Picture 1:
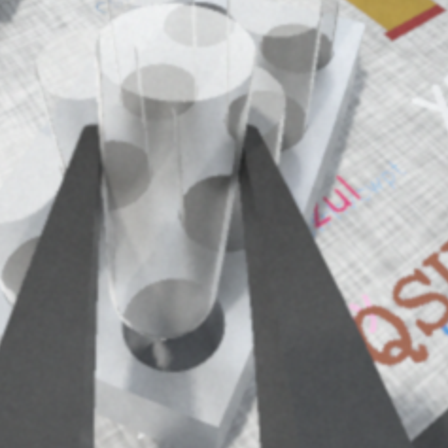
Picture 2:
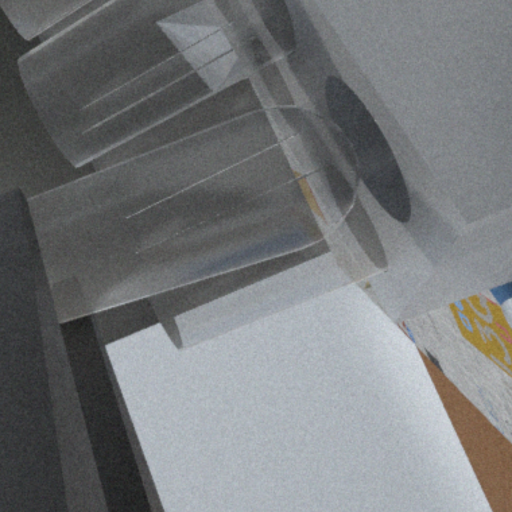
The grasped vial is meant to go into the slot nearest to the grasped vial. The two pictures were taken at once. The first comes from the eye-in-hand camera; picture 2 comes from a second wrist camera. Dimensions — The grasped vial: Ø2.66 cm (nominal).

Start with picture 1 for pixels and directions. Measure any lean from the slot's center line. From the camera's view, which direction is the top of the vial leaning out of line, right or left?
Right
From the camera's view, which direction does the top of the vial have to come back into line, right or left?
Left
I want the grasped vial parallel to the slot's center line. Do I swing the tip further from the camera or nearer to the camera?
further
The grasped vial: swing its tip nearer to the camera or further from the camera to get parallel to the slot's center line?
further
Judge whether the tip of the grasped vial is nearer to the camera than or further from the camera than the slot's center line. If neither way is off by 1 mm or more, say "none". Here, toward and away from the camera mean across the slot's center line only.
further
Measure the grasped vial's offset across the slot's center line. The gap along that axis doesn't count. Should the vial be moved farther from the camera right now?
No
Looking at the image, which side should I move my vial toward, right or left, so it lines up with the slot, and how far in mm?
Right, 2.7 mm
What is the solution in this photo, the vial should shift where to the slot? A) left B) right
B
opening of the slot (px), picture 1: [173, 323]
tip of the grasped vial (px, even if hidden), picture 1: [161, 311]
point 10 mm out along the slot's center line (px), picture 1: [171, 307]
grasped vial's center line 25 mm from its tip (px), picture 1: [164, 258]
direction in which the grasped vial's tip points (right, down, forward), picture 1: [0.00, 0.69, 0.72]
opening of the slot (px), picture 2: [365, 149]
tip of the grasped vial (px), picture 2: [352, 153]
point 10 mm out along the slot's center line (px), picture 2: [304, 177]
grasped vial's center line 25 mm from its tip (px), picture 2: [209, 203]
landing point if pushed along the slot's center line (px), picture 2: [358, 150]
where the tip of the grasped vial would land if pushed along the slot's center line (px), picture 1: [161, 313]
